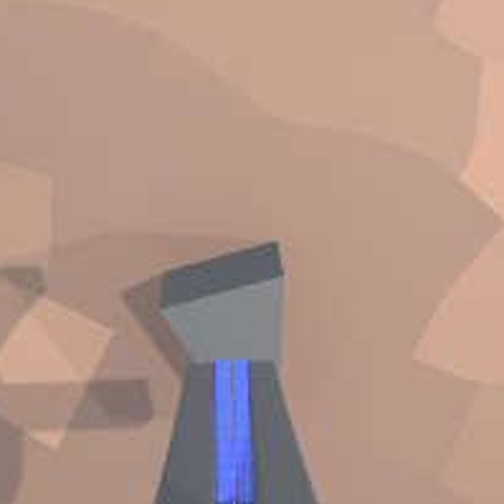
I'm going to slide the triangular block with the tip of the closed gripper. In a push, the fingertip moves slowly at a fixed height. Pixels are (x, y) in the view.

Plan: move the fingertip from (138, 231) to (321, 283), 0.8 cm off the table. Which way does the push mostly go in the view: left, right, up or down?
right

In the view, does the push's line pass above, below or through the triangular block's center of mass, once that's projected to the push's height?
Above it

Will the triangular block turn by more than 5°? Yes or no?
Yes
